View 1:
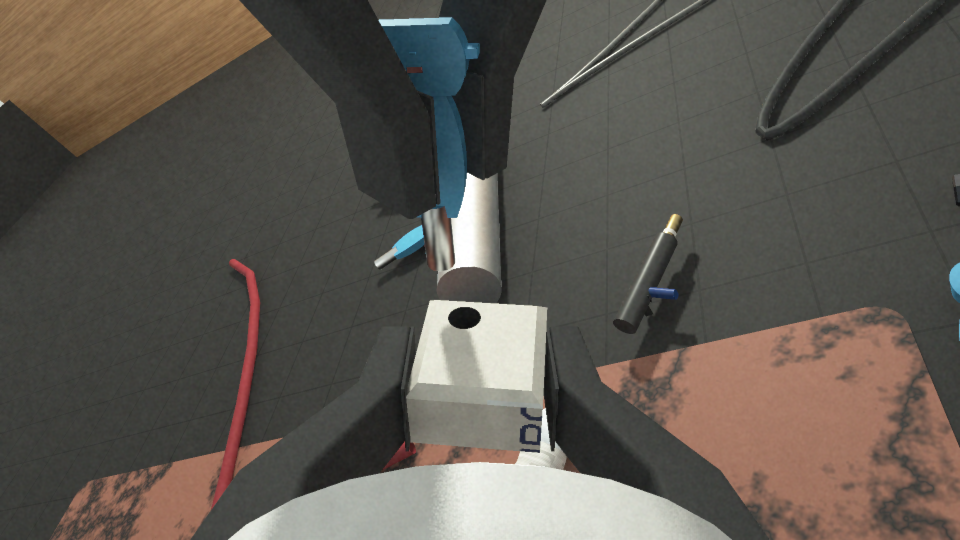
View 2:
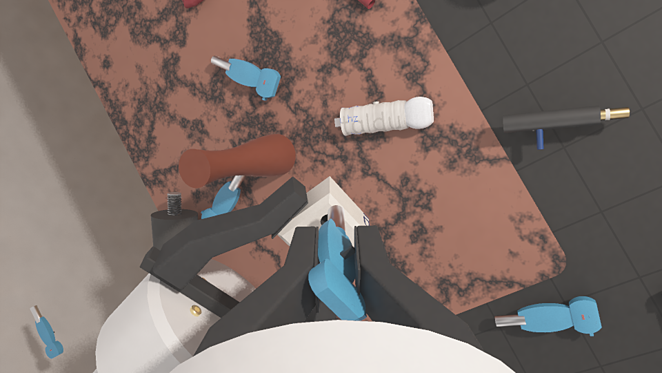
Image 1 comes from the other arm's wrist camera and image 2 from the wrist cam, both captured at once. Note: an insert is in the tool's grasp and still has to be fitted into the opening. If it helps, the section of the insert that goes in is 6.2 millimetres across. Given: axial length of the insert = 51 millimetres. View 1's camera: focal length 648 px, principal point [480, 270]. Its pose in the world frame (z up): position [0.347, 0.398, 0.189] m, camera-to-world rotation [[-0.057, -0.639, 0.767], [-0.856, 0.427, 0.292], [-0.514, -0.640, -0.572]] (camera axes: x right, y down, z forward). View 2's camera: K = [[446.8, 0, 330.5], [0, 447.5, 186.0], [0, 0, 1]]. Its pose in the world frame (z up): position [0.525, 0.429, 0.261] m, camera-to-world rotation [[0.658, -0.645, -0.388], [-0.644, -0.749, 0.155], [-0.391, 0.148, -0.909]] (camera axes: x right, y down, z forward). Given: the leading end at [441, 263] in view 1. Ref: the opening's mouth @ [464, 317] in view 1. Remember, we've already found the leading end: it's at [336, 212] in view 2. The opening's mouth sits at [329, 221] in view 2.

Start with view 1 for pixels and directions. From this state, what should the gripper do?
Swing the insert's rear end 2° to the right and 3° toward the viewer, pivoting on its leading end. Move the insert 4.3 mm to the right and 8.9 mm toward the viewer. Then guide it straight in.
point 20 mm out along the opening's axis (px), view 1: [461, 242]
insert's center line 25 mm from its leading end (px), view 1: [429, 159]
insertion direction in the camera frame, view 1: [0.02, 0.78, 0.62]
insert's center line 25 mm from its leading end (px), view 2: [336, 250]
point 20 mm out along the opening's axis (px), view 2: [329, 253]
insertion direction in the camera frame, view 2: [0.00, -0.49, 0.87]
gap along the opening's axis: 8.2 mm
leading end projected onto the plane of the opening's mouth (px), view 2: [335, 200]
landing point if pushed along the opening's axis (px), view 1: [443, 292]
